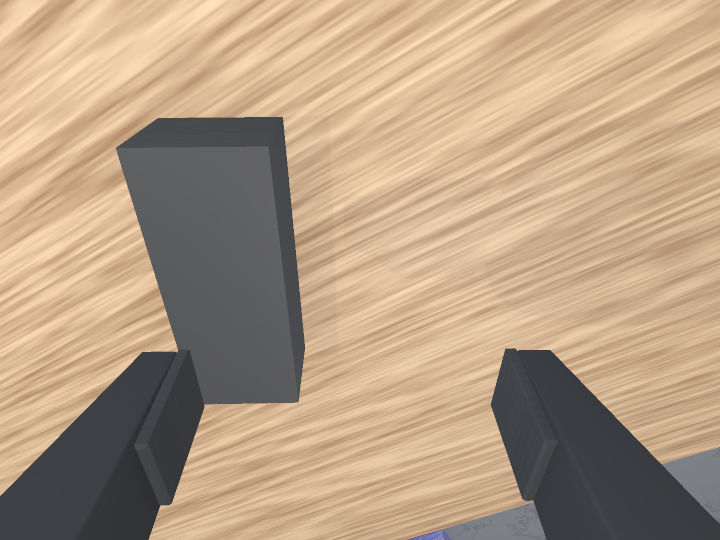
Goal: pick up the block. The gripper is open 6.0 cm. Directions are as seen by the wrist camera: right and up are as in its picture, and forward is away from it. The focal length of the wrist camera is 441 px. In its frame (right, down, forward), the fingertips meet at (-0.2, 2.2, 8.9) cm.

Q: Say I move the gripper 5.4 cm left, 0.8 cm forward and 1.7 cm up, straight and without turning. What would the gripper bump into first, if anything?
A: Nothing

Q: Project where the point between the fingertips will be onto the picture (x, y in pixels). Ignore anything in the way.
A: (104, 293)
